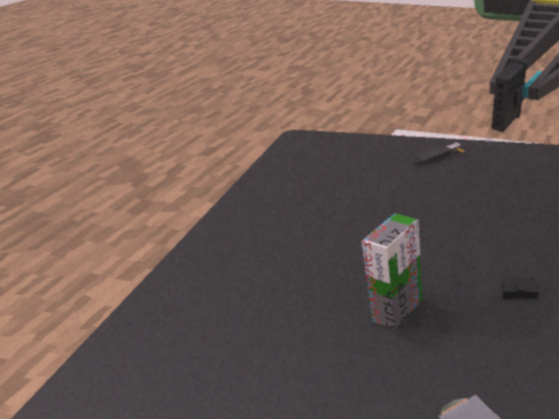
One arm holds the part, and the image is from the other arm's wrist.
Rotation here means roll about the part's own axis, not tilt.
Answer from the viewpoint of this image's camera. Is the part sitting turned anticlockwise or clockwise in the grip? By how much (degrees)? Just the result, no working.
8° clockwise

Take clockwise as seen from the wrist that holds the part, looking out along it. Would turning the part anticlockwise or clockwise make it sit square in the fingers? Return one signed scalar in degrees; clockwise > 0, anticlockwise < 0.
8

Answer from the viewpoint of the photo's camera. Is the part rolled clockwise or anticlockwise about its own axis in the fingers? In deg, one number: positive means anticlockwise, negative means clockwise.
-8

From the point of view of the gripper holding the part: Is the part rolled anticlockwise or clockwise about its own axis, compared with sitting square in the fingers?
anticlockwise
